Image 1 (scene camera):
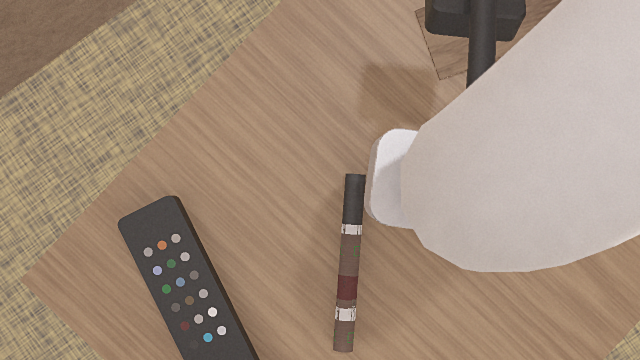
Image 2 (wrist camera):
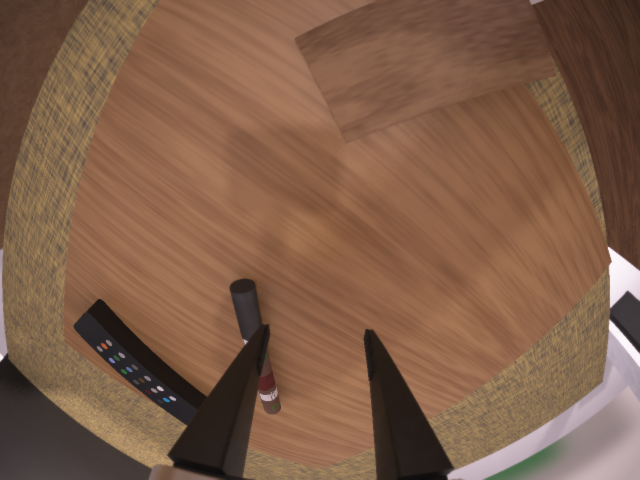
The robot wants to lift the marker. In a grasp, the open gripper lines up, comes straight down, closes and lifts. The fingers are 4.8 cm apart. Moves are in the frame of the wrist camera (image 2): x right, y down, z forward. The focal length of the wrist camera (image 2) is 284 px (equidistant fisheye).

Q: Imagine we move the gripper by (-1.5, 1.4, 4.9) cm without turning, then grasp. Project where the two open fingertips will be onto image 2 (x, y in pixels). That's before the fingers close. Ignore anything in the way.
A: (261, 326) and (331, 331)

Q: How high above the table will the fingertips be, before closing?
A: 0.4 cm

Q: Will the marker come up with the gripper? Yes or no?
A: No

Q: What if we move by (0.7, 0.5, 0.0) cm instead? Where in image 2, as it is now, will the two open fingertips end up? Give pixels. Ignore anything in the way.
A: (284, 338) and (378, 341)

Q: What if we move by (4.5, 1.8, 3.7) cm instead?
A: (350, 338) and (420, 337)

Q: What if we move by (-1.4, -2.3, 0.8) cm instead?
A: (246, 282) and (337, 287)
